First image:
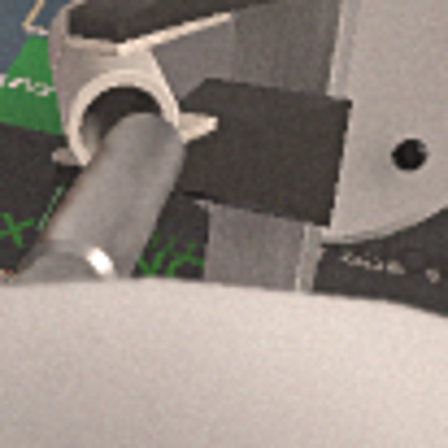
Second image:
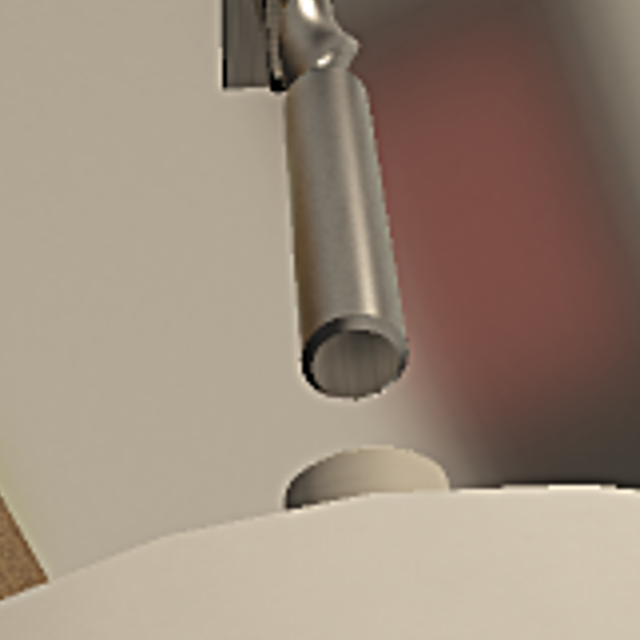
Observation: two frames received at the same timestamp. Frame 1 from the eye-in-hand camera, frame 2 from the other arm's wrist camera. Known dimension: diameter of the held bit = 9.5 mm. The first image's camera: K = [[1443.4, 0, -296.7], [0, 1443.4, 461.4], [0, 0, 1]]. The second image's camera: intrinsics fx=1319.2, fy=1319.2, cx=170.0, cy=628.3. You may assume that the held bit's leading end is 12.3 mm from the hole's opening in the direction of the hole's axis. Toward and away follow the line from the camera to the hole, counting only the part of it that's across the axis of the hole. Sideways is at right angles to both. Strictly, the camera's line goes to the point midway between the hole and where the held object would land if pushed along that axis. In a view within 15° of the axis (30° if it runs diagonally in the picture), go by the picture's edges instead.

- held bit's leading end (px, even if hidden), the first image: (144, 151)
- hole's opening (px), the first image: (121, 126)
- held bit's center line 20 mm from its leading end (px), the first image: (114, 202)
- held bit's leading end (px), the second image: (355, 365)
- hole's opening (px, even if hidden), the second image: (365, 491)
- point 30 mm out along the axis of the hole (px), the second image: (338, 226)
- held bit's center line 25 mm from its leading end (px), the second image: (337, 211)
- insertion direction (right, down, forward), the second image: [0.02, 0.89, -0.46]
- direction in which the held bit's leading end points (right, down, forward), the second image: [-0.02, 0.75, -0.66]
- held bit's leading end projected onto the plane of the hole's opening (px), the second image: (367, 481)
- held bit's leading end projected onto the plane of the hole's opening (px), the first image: (133, 124)

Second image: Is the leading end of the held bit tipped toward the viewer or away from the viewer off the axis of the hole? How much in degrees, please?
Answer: toward, 14.3 deg

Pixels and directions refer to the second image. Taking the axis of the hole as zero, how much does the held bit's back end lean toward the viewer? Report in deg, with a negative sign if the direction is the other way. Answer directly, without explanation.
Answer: -14.3

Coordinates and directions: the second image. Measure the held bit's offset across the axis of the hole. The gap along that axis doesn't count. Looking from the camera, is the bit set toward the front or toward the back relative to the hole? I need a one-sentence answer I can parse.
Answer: It is set toward the front.
